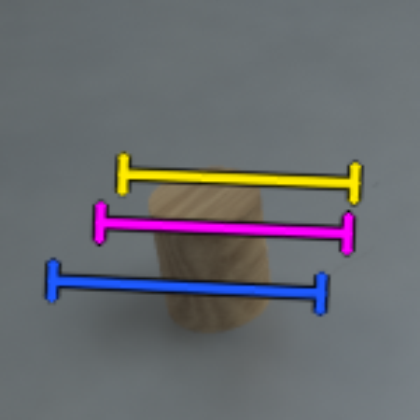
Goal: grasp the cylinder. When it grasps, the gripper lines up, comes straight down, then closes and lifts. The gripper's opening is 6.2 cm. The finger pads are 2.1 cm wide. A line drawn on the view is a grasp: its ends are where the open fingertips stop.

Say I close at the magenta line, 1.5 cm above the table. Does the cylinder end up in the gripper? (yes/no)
yes
